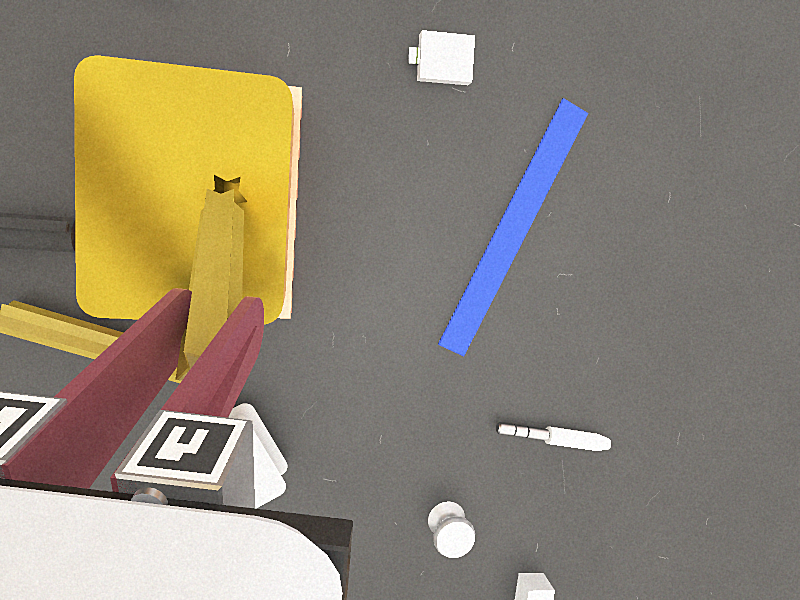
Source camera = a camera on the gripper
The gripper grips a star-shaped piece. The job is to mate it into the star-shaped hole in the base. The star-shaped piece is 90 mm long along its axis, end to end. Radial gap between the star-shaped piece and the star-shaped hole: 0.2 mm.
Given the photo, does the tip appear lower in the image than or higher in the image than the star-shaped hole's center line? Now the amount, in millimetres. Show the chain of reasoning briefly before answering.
Tip at (222, 204), star-shaped hole at (226, 193)
Gap along the axis ≈ 11.4 mm
Pushed straight in, it lands at (226, 204)
Its miss has a component of 11.0 px down in the image
Scale that way ≈ 2.61 px/mm
Offset = 11.0 / 2.61 = 4.2 mm
So: lower, 4.2 mm
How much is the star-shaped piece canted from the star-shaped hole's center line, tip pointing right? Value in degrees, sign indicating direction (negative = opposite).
-4
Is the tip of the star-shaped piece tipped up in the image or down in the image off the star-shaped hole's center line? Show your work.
Tip at (222, 204)
50 mm back along its center line: (215, 280)
If it were straight, that would be at (195, 203)
The difference has a component of 78.1 px down in the image
At about 3.43 px/mm, that's 78.1 / 3.43 = 22.8 mm
Its tail end leans asin(22.8 / 50) = 27° that way, so its tip points up in the image
So: up
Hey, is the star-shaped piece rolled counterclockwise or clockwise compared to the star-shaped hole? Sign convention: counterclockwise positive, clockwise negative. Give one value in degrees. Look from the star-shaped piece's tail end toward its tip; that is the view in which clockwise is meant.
4
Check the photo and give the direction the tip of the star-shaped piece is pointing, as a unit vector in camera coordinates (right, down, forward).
[-0.21, -0.59, 0.78]
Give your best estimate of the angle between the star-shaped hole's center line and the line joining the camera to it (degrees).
8°
